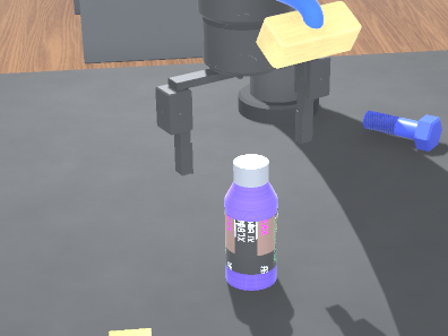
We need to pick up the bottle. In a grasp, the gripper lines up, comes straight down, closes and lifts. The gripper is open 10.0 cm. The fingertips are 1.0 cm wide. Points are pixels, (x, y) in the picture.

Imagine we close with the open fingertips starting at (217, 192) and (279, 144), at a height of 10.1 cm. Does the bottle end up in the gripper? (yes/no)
yes
